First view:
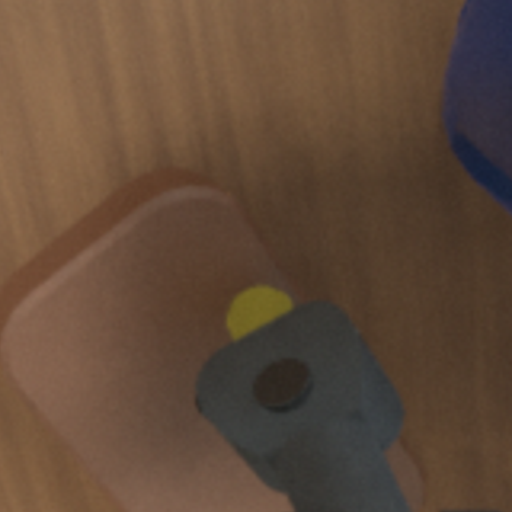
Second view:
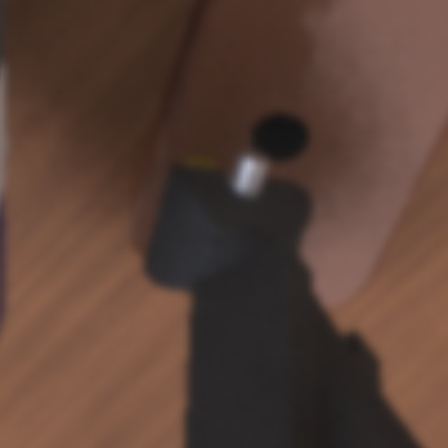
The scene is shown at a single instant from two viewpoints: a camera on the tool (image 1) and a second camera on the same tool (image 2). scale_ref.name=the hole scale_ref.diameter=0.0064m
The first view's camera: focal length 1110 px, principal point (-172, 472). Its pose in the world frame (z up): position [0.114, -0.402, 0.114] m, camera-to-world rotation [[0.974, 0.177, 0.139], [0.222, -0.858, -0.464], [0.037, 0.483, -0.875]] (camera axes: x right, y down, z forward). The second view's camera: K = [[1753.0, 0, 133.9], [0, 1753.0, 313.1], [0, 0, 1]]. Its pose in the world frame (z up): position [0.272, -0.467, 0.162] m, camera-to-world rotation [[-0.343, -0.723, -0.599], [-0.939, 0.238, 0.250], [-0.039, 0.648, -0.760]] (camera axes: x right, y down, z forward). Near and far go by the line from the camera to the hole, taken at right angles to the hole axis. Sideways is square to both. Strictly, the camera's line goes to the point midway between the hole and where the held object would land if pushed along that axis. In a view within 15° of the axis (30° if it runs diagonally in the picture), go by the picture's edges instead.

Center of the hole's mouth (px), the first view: (225, 394)
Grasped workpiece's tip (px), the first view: (254, 305)
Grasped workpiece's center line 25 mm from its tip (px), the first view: (343, 493)
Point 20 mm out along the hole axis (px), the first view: (303, 488)
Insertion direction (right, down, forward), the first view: [-0.04, -0.48, 0.88]
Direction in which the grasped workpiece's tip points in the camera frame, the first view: [-0.04, -0.74, 0.67]
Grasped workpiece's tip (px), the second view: (192, 178)
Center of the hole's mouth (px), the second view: (279, 137)
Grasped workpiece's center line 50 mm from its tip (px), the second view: (349, 428)
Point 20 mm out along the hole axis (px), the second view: (284, 256)
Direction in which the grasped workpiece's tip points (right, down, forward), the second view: [-0.23, -0.48, 0.85]
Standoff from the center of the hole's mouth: 1 mm
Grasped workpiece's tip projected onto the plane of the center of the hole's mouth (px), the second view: (192, 173)
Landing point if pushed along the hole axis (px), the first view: (251, 302)
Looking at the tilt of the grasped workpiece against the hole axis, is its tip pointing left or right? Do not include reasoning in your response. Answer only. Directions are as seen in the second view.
Left
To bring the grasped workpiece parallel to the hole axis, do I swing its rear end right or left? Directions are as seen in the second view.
Left
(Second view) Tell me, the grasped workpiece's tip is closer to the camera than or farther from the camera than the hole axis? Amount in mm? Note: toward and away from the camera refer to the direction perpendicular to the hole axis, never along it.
Farther, 4 mm
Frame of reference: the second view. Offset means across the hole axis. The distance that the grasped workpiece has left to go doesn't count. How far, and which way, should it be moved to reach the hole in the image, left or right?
9 mm right
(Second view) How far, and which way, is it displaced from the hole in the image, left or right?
9 mm left
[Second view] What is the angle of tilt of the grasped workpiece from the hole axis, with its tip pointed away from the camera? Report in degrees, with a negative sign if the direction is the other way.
10
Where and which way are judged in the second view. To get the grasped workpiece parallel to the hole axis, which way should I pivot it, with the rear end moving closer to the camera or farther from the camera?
Farther
